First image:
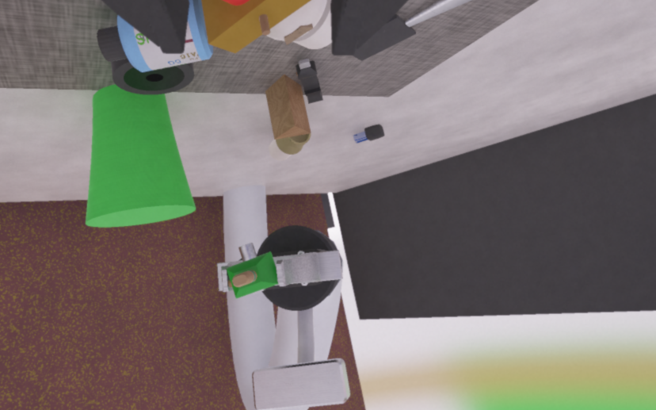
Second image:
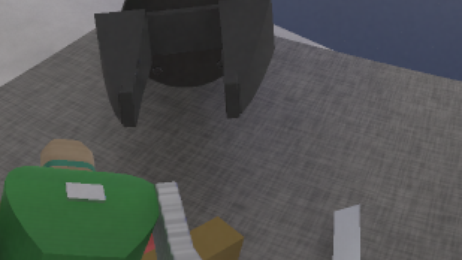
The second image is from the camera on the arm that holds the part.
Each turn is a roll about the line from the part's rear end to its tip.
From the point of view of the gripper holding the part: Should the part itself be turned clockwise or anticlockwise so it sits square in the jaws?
anticlockwise
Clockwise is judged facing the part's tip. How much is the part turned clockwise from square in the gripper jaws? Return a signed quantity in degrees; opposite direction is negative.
-13
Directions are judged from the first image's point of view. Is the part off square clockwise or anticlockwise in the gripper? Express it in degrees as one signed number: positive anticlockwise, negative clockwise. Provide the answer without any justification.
+13
